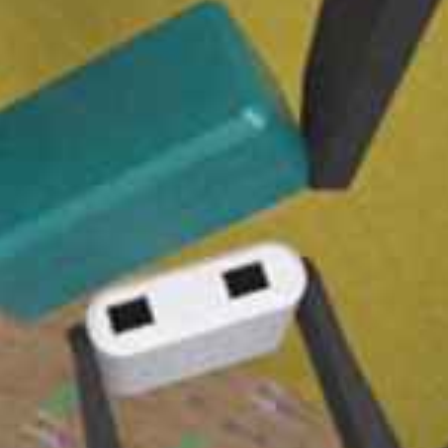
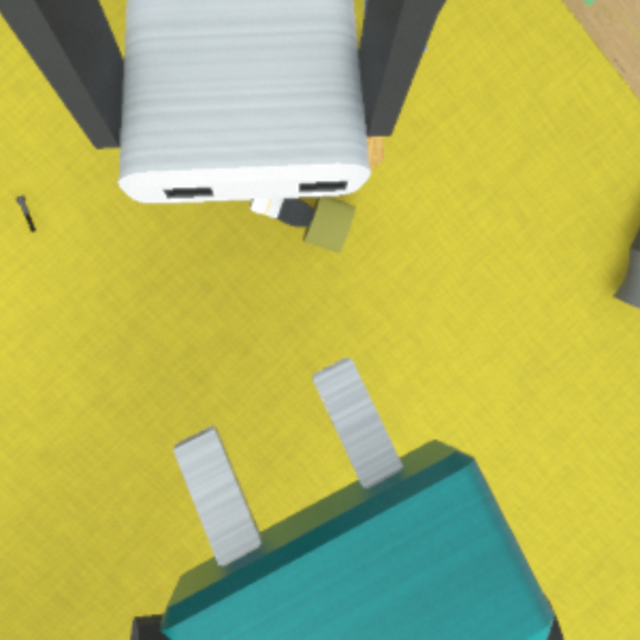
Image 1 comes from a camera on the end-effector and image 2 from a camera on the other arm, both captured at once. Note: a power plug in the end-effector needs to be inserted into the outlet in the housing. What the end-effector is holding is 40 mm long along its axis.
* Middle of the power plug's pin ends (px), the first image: (193, 234)
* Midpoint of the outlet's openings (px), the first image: (188, 297)
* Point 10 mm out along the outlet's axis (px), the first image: (189, 280)
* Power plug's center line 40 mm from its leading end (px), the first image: (69, 138)
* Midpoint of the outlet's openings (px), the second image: (256, 189)
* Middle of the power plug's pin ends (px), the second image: (263, 399)
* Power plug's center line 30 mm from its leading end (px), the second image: (356, 613)
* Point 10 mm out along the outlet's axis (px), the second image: (258, 250)
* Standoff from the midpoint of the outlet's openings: 32.2 mm
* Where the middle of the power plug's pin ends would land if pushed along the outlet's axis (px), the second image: (256, 189)
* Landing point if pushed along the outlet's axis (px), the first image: (188, 297)

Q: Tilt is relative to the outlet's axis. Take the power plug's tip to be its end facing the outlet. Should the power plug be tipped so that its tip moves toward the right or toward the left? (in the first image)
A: Its tip should move toward the left.

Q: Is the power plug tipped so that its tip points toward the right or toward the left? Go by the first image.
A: Its tip points toward the right.

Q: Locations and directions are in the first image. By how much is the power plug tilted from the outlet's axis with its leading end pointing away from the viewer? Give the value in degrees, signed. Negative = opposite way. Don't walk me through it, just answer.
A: 5

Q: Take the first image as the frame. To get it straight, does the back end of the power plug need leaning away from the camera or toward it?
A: Away from the camera

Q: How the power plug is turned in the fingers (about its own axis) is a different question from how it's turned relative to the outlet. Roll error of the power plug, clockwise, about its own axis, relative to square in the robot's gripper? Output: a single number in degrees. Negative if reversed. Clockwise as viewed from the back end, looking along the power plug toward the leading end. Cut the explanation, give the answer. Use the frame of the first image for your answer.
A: -17
